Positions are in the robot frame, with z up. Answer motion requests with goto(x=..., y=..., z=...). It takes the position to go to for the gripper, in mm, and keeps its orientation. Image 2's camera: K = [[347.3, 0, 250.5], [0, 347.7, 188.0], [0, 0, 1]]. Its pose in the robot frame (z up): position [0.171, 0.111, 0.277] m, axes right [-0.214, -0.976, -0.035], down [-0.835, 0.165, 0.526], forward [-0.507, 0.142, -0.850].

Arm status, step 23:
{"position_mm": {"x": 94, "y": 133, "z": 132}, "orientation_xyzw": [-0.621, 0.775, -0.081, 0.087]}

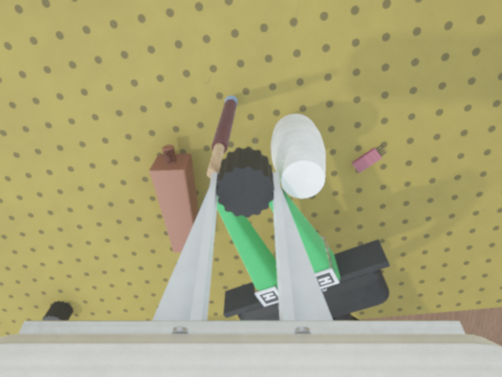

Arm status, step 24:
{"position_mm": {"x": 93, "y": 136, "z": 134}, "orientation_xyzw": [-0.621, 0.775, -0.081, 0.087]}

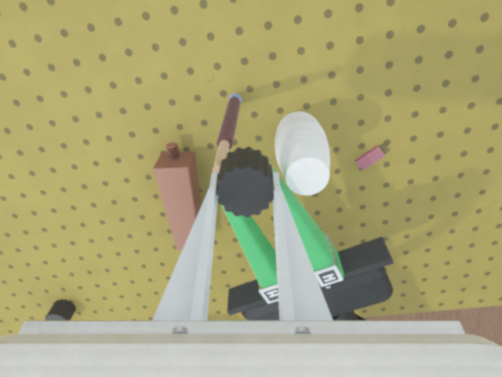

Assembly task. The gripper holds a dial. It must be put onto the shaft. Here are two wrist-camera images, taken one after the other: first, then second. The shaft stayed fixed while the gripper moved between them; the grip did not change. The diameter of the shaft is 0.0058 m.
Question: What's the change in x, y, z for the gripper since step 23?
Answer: {"x": -1, "y": 3, "z": 2}
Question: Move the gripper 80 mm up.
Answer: goto(x=93, y=136, z=214)
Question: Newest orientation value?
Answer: [-0.621, 0.775, -0.081, 0.087]
